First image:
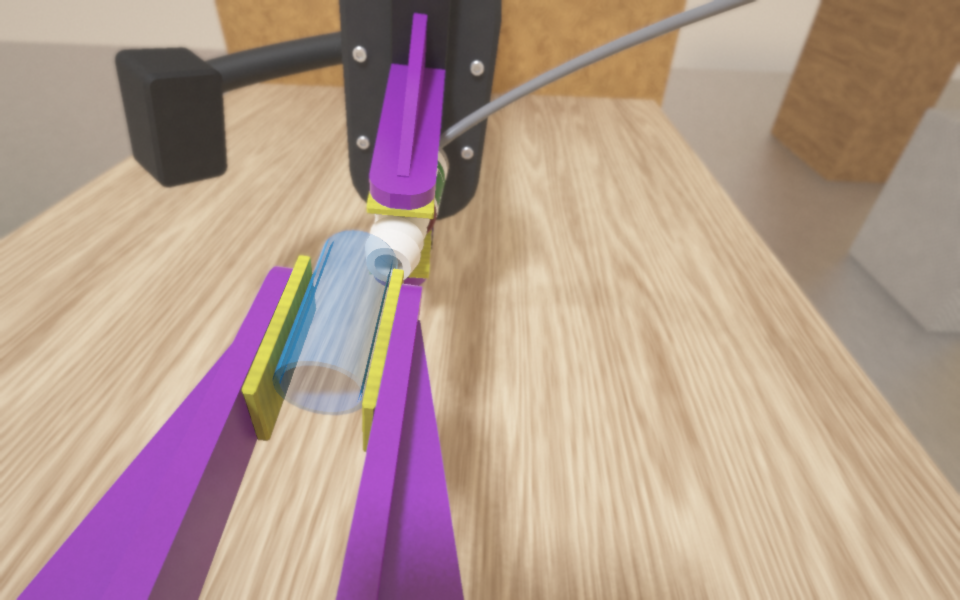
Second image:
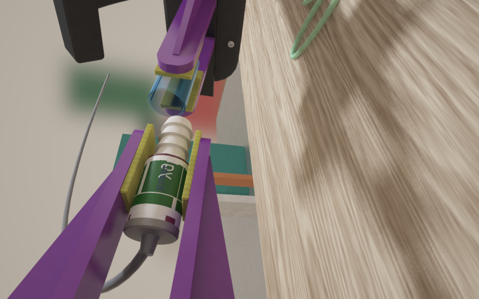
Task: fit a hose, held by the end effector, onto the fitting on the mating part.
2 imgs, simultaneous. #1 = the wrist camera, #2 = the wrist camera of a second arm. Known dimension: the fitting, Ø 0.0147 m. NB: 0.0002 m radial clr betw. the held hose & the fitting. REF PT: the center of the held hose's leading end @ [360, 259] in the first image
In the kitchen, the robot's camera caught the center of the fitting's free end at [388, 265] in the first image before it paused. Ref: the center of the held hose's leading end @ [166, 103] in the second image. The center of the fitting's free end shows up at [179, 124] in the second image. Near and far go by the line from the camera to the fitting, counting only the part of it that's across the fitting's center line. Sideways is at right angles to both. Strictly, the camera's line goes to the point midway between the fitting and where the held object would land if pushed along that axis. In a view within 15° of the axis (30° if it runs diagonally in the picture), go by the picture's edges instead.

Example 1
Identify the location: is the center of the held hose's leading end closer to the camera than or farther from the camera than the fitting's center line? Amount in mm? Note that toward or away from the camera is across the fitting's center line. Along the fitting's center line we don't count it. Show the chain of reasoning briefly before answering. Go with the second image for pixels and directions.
The second image: leading end at [166, 103], fitting at [179, 124]
The first image: leading end at [360, 259], fitting at [388, 265]
Let g be the gap along the axis, d the offset away from the second image's camera, and s the offset to the right in the second image
s ≈ -7.9 mm
In the second image it looks 7.8 mm out along the axis: 0.75 g - 0.66 d - 0.03 s = 7.8
In the first image it looks -6.7 mm across the axis (right is positive): 0.89 d + 0.45 s = -6.7
Solving: g = 7.0 mm, d = -3.5 mm
=> 3.5 mm closer

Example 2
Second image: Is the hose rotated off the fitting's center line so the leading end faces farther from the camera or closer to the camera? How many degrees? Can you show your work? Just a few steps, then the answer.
Leading end at [166, 103]
20 mm back along its center line: [176, 78]
If it were straight, that would be at [175, 77]
The difference has a component of 0.9 px farther from the camera
At about 1.52 px/mm, that's 0.9 / 1.52 = 0.6 mm
Its back end leans asin(0.6 / 20) = 2° that way, so its leading end points closer to the camera
=> 2° closer
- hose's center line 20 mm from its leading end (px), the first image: [341, 322]
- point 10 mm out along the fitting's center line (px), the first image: [380, 292]
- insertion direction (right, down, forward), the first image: [0.07, -0.70, 0.71]
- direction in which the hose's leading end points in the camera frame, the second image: [-0.08, 0.78, -0.63]
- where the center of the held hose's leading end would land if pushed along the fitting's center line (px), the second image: [163, 114]
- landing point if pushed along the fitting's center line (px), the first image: [367, 241]
